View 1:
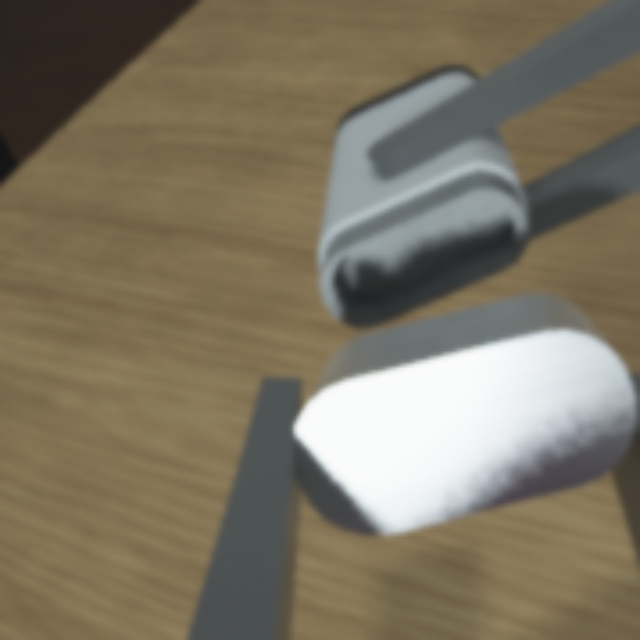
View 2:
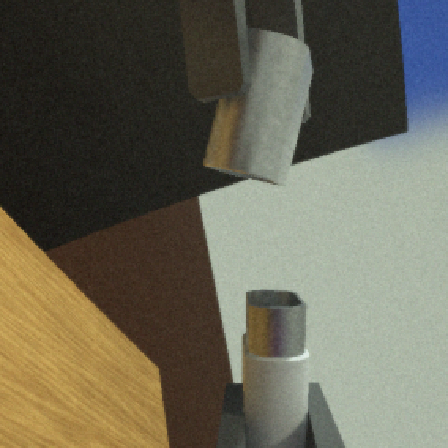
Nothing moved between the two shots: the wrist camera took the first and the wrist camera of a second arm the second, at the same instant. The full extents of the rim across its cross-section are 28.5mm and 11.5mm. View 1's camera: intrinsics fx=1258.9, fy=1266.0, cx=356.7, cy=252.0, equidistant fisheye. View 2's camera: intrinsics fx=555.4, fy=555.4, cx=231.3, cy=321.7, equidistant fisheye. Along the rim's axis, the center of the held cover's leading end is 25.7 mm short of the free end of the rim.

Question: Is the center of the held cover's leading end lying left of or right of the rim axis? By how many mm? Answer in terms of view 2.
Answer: left, 5.7 mm
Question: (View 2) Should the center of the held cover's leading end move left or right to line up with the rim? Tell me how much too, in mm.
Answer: right, 5.7 mm
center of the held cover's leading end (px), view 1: (460, 377)
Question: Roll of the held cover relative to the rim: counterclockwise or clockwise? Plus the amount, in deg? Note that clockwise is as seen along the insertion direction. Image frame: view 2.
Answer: clockwise, 11 degrees
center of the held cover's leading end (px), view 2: (247, 176)
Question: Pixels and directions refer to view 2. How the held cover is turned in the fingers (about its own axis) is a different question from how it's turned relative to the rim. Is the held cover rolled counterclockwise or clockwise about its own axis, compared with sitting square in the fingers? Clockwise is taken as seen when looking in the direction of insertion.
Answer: counterclockwise
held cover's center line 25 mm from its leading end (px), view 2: (274, 63)
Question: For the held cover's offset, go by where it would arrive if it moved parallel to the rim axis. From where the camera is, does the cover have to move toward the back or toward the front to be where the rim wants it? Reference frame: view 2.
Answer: back
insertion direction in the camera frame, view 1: [0.02, -0.32, 0.95]
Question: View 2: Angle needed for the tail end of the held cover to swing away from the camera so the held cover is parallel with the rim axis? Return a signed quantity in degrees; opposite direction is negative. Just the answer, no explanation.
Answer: +3
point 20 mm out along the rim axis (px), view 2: (274, 204)
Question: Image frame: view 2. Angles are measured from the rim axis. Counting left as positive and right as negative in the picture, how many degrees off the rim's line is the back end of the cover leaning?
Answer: -13°
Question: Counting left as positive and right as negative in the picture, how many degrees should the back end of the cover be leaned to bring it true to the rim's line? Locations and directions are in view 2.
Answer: 13°
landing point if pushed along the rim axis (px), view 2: (247, 298)
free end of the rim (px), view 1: (424, 260)
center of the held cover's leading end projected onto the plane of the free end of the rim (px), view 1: (449, 295)
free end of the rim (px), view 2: (274, 297)
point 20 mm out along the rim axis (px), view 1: (429, 318)
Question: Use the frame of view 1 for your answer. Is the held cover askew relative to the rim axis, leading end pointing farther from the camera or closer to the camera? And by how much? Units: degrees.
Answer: farther, 13 degrees
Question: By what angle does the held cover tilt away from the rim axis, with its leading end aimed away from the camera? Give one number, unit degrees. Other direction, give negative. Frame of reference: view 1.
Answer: +13
